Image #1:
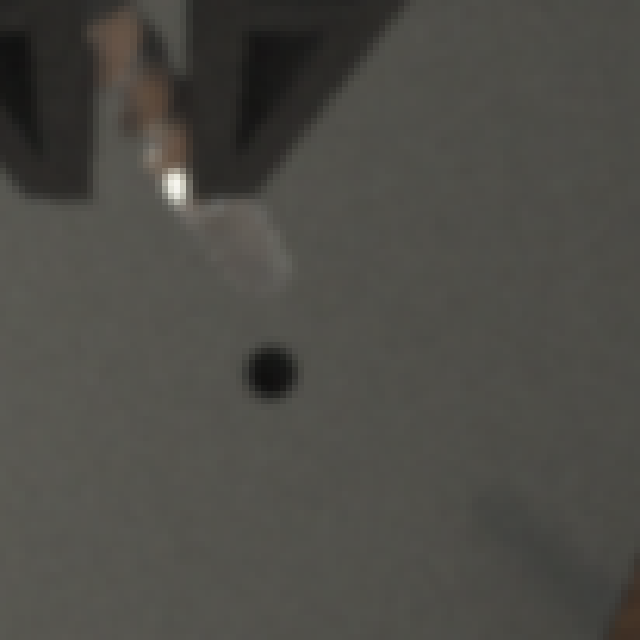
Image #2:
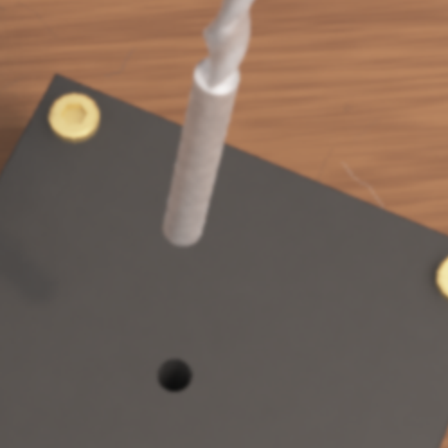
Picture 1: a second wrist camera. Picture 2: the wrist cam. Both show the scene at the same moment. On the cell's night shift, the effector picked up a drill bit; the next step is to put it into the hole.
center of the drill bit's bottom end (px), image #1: (258, 268)
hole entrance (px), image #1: (271, 372)
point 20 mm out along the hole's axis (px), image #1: (269, 312)
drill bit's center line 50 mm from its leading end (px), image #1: (145, 94)
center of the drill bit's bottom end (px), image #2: (181, 230)
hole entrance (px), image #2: (174, 375)
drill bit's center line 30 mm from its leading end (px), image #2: (217, 71)
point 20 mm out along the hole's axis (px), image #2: (175, 319)
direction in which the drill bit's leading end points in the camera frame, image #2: [-0.14, 0.47, 0.87]
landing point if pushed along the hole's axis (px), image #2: (179, 359)
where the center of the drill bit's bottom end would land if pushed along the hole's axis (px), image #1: (264, 399)
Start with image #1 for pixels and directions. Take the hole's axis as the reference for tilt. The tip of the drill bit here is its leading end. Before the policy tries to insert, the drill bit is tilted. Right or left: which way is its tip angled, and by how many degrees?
Right, 6 degrees
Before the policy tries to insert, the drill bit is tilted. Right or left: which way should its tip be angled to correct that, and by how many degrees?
Left, 6 degrees
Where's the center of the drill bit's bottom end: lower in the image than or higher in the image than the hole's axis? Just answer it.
lower
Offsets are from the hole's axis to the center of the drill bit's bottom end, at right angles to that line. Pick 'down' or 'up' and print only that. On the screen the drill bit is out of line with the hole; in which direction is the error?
down
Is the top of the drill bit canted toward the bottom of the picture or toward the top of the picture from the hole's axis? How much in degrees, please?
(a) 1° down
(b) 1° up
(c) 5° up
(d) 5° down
d
